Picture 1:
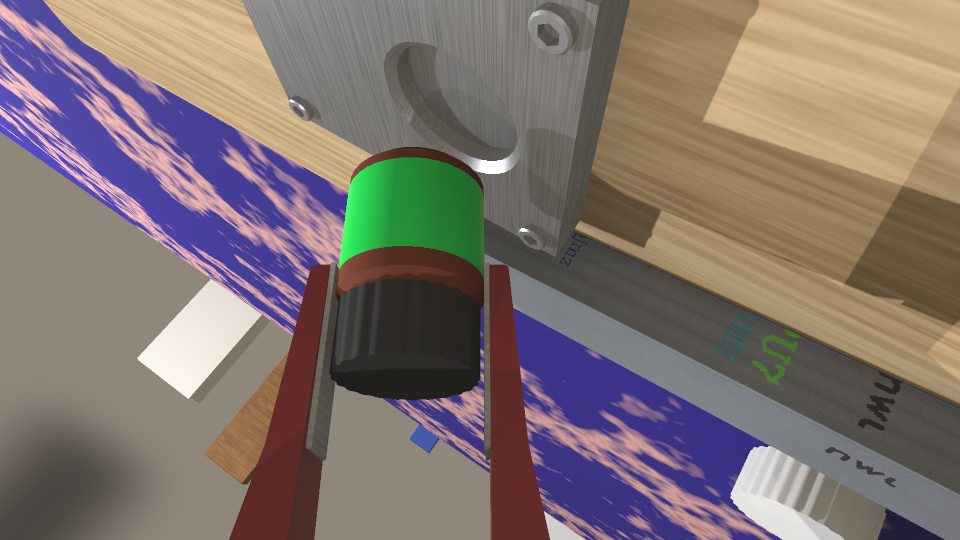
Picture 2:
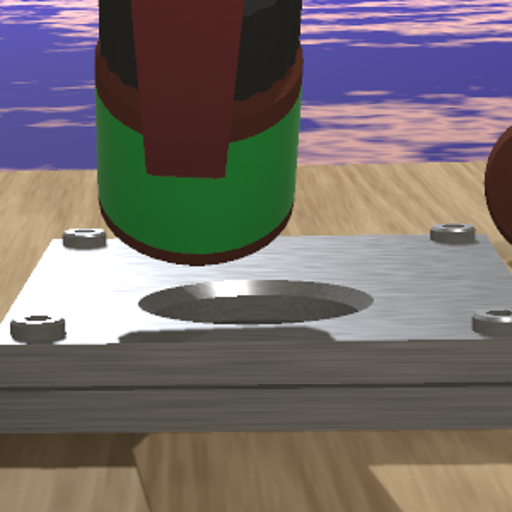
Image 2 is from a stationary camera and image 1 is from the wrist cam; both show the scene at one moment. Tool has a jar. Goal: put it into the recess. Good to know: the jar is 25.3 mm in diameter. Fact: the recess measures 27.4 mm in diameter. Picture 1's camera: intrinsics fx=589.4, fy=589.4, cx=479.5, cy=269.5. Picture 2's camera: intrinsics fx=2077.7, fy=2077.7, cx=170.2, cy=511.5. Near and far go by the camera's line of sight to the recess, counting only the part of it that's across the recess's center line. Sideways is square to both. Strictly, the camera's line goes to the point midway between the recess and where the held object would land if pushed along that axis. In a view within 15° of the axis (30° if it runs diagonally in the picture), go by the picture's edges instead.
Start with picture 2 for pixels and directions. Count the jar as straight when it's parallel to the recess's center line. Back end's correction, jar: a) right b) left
b
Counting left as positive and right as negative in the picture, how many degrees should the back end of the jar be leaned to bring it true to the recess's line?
2°
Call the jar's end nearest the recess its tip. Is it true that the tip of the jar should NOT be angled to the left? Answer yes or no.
yes
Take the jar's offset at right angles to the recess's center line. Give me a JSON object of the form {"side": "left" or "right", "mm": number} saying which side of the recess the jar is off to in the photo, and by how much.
{"side": "left", "mm": 7.6}
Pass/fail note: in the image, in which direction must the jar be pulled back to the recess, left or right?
Right
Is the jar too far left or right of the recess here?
left
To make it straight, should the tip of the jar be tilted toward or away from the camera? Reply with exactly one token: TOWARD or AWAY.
TOWARD
